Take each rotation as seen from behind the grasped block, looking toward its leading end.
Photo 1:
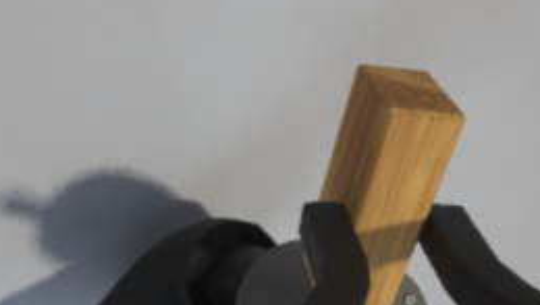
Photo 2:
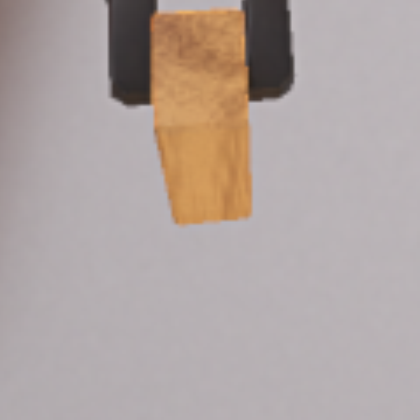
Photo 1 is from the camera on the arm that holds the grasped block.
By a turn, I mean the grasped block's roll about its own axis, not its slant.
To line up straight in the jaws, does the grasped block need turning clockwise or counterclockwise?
counterclockwise
